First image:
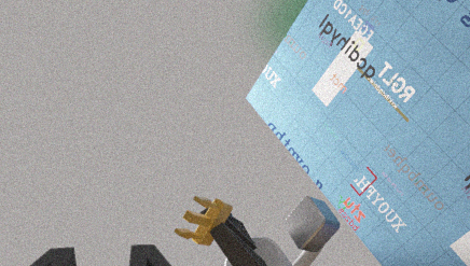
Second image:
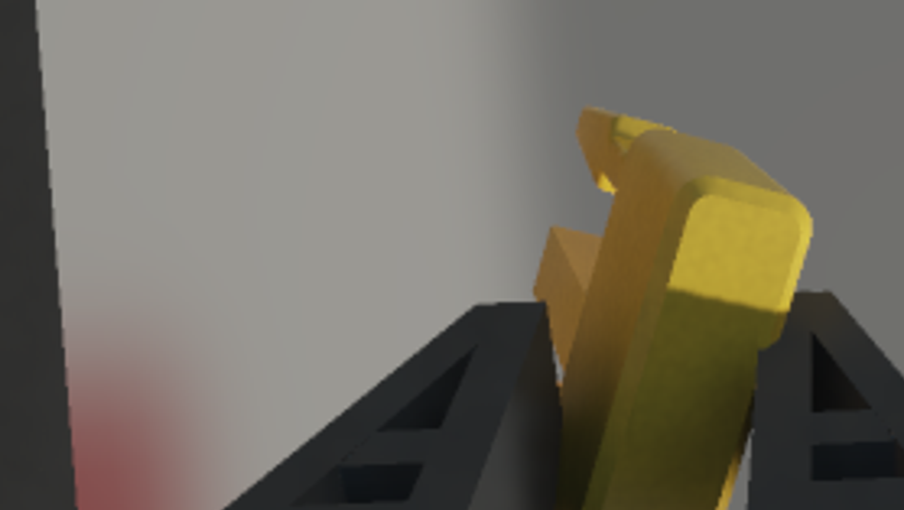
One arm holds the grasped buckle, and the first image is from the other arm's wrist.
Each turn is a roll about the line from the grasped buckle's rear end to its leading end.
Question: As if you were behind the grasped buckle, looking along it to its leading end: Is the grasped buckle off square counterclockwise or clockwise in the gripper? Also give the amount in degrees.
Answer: clockwise, 19.9°
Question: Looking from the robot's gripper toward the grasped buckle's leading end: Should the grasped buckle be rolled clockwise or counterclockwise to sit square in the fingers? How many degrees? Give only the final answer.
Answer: counterclockwise, 19.9°
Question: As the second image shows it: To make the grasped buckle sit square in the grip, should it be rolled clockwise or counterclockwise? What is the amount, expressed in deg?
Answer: counterclockwise, 19.9°
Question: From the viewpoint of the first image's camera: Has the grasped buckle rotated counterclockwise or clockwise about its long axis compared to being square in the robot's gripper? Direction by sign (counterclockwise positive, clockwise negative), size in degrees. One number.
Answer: 19.9
